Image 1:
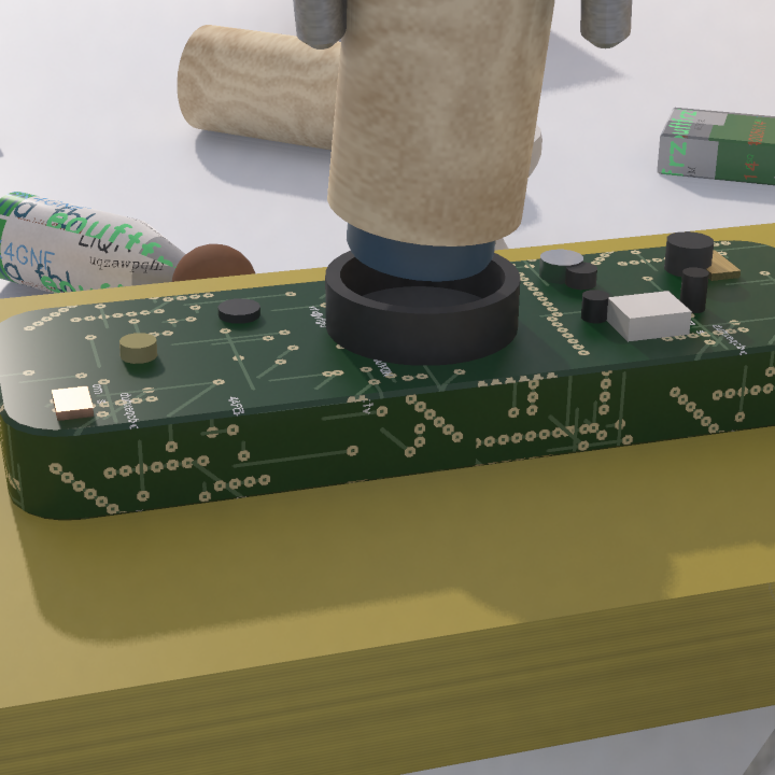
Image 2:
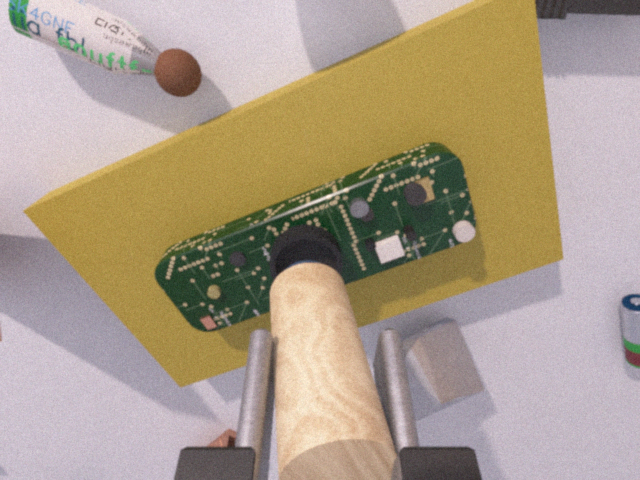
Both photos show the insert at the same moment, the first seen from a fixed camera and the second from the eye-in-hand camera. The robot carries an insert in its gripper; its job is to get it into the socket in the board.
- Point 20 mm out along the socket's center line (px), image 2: (306, 299)
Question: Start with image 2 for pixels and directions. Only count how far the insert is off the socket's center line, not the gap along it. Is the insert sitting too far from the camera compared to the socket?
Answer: Yes
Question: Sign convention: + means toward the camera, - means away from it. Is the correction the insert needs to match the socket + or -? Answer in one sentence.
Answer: The correction is +.
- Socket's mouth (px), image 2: (306, 266)
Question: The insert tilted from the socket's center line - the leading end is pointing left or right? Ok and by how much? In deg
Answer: Left, 5.4°
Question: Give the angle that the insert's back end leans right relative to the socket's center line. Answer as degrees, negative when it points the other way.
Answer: +5.4
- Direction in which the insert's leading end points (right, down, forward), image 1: [-0.10, 0.87, 0.48]
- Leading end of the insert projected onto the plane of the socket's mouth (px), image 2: (305, 274)
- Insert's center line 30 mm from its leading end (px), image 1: (443, 47)
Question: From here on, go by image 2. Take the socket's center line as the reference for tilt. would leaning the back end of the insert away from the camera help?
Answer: no
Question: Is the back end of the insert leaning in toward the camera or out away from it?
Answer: away
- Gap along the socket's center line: 5.2 mm
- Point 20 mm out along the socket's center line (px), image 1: (425, 143)
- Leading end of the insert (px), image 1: (419, 250)
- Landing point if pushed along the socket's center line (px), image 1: (418, 284)
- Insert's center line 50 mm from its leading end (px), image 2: (325, 393)
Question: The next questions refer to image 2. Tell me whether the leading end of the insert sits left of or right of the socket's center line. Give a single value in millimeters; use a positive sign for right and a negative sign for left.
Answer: -0.2
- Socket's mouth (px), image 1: (422, 274)
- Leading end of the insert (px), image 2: (305, 282)
